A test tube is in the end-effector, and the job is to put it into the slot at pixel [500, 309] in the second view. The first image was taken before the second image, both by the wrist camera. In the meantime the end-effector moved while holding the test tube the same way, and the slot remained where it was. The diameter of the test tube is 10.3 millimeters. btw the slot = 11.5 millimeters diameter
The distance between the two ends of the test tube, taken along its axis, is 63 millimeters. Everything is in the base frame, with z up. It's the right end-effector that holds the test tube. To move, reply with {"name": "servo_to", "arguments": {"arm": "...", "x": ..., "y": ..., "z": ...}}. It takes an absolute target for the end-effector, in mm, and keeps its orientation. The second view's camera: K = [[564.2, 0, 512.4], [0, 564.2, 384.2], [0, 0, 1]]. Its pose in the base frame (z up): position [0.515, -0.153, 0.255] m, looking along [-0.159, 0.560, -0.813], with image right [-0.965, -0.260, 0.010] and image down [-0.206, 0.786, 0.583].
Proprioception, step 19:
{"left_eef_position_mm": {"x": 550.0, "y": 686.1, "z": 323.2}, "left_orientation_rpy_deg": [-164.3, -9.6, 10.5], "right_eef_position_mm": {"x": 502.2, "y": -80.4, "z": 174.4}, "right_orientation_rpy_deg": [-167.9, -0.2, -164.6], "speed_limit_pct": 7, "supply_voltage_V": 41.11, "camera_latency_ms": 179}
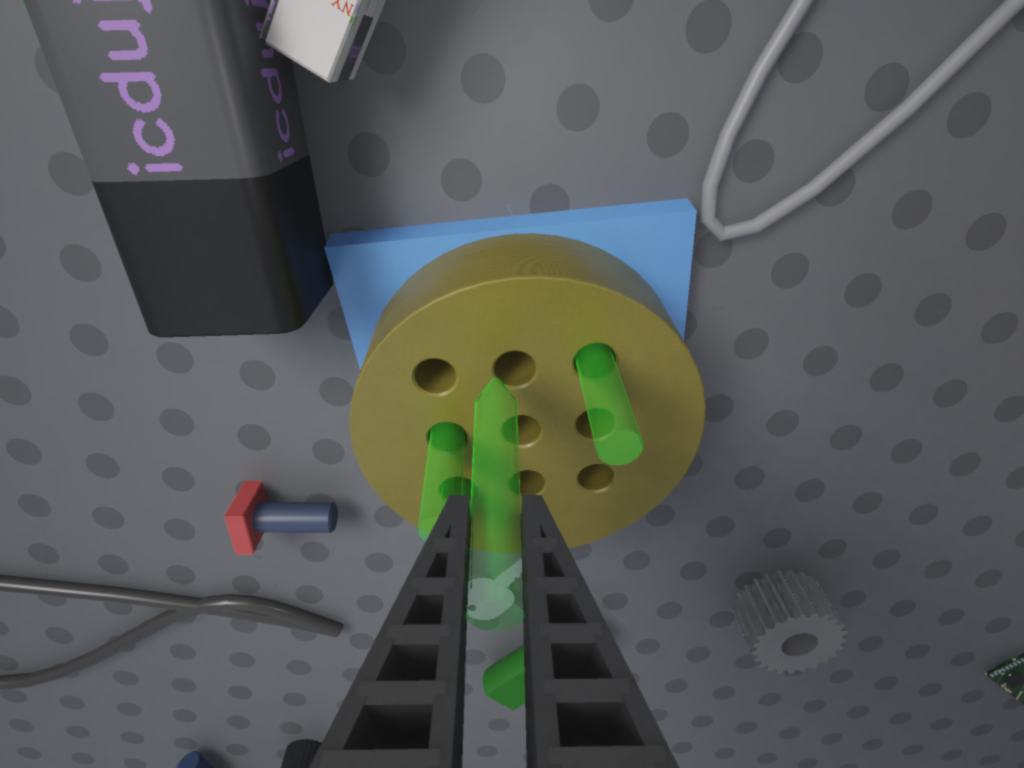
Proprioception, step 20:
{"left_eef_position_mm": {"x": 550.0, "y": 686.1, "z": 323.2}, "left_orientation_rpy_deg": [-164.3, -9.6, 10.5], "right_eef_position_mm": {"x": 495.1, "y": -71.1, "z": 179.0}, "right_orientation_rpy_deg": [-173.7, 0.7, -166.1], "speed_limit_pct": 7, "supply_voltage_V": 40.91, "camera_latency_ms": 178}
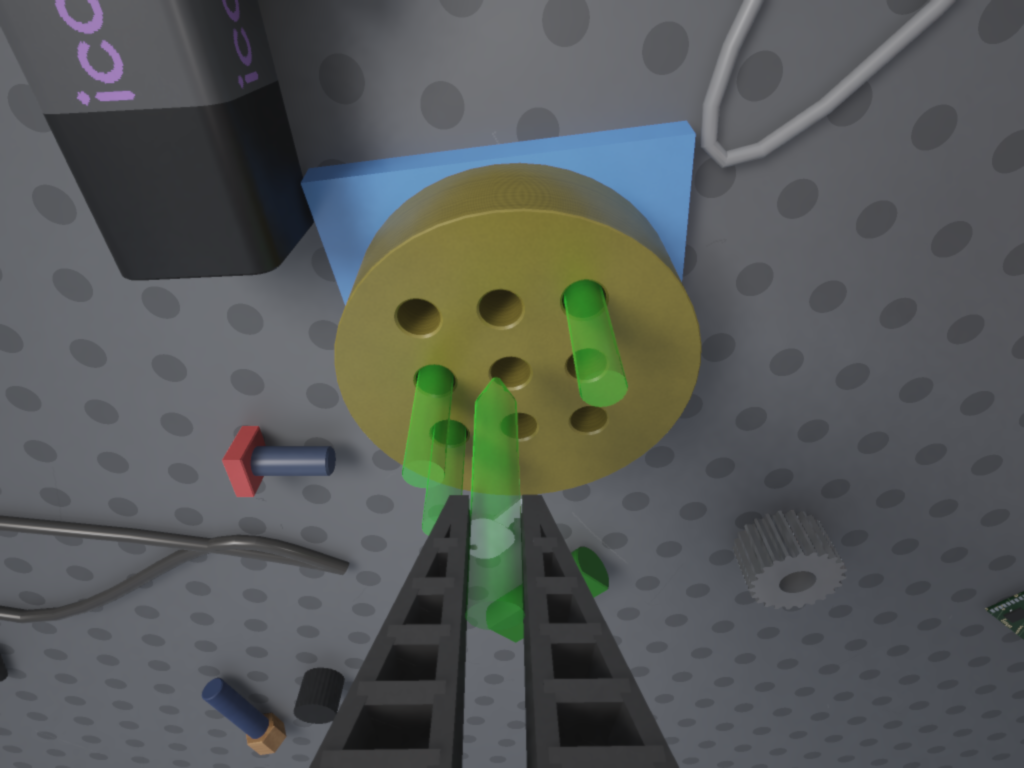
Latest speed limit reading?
7%
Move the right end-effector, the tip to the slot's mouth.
{"name": "servo_to", "arguments": {"arm": "right", "x": 497.6, "y": -85.1, "z": 166.8}}
